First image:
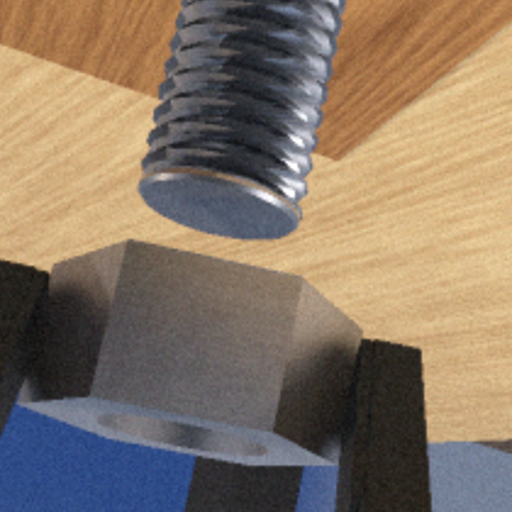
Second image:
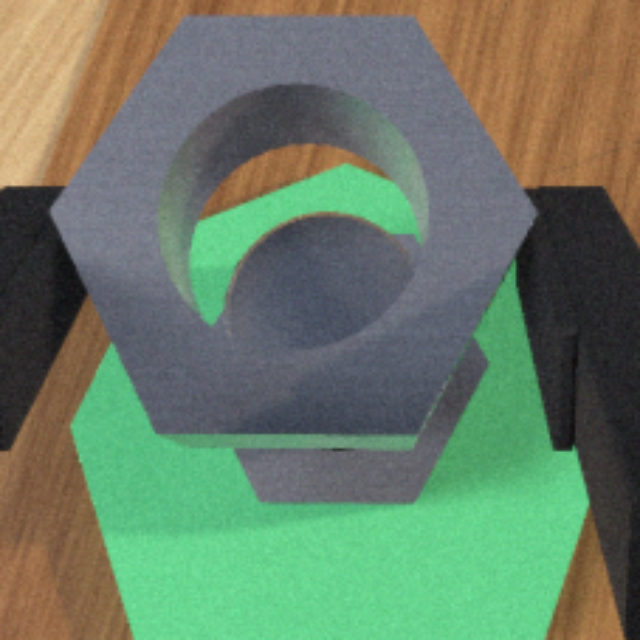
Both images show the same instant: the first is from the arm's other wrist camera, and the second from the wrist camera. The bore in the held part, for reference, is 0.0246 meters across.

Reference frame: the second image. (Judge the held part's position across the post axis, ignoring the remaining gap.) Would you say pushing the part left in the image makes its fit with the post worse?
Yes
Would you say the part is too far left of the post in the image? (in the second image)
Yes
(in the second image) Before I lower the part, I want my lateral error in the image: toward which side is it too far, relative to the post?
The left.
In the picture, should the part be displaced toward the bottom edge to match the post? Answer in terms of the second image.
Yes
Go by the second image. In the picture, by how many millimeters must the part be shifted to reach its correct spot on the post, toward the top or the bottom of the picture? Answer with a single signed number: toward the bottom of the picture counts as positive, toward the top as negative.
+3.9 mm
